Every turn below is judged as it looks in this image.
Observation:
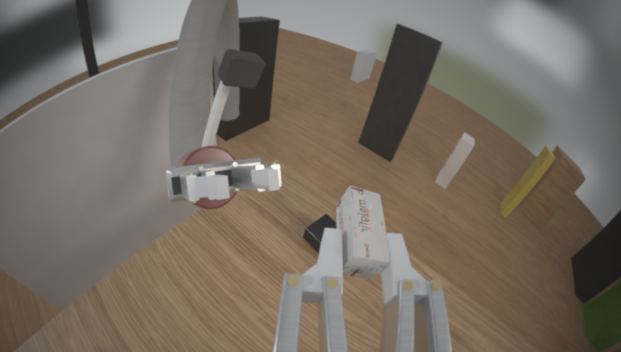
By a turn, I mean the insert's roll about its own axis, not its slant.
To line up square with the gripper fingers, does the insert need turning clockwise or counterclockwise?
counterclockwise
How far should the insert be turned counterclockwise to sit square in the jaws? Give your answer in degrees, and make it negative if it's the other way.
14
